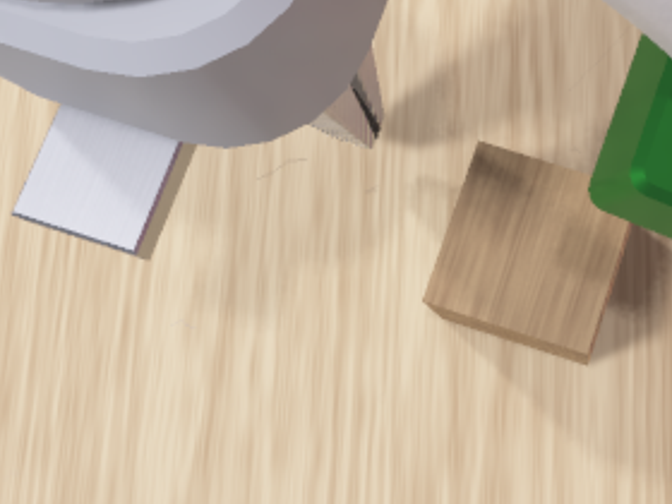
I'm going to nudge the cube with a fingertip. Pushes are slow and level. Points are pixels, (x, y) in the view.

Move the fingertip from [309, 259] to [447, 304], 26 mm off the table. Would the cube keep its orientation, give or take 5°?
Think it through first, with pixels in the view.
In the view, it goes mostly right.
The center of mass is at [535, 257]. Projected to the push's height, it's at [533, 252].
The push's line passes below the center of mass.
Pushing right, below the center of mass, turns it counterclockwise.
Answer: No.
